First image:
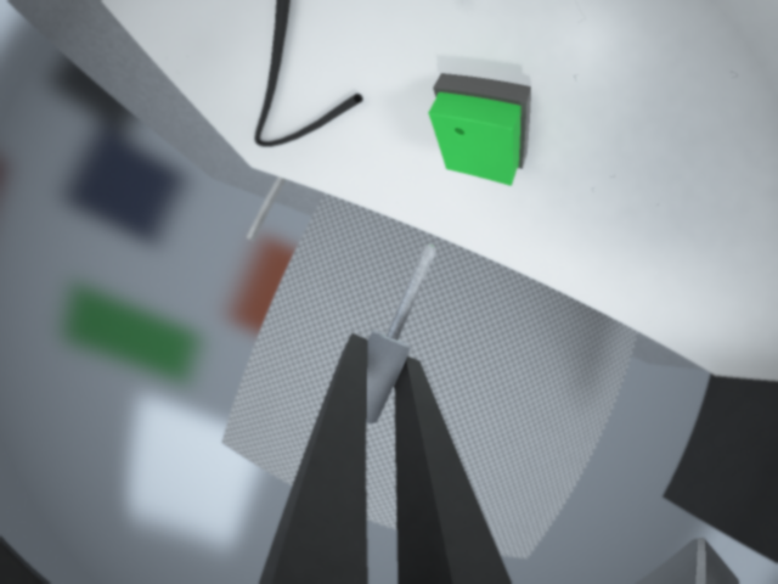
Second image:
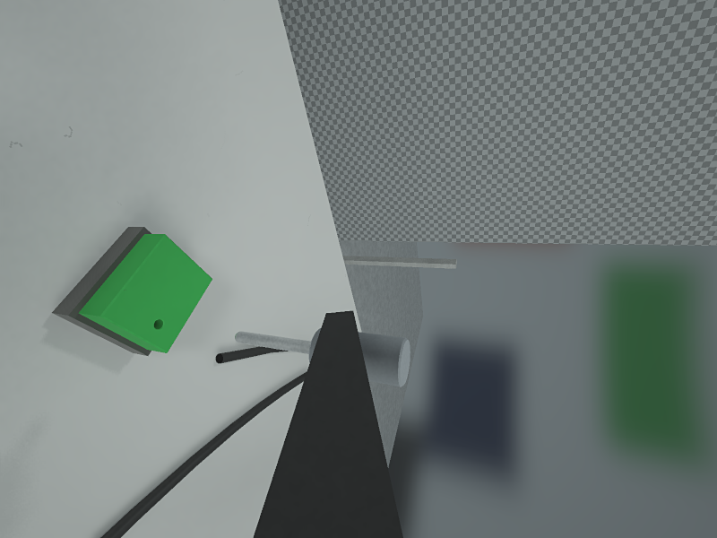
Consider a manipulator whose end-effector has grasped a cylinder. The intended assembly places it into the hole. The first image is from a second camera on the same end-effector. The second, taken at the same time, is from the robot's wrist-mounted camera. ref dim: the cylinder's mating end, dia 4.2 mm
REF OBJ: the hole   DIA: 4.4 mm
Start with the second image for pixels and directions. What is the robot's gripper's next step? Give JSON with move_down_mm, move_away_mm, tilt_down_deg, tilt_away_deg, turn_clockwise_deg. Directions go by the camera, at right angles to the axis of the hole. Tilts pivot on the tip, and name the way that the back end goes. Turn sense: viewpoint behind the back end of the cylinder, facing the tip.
{"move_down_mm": -0.1, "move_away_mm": 9.7, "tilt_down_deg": 0, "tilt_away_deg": 0, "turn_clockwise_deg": 0}

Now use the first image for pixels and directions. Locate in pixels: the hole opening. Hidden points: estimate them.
(459, 131)

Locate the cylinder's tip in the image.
(432, 245)

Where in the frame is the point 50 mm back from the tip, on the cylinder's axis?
(372, 383)

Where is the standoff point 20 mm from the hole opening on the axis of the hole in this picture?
(442, 169)

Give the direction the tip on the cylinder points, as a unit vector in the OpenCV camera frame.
[0.40, -0.91, 0.11]

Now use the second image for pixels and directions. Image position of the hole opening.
(159, 324)

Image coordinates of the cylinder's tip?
(236, 336)

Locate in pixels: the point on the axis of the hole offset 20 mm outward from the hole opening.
(192, 329)

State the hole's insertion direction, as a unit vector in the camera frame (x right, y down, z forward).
[-0.93, -0.04, 0.36]

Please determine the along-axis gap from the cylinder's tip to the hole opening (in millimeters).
52.0 mm

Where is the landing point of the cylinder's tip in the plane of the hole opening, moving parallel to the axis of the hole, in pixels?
(138, 321)

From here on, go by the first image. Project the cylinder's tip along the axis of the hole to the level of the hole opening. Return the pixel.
(479, 130)

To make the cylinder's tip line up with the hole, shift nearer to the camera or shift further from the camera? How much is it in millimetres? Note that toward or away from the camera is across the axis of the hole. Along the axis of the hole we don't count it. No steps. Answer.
Further, 6.4 mm

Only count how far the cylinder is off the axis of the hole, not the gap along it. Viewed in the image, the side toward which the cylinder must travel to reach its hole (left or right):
Left
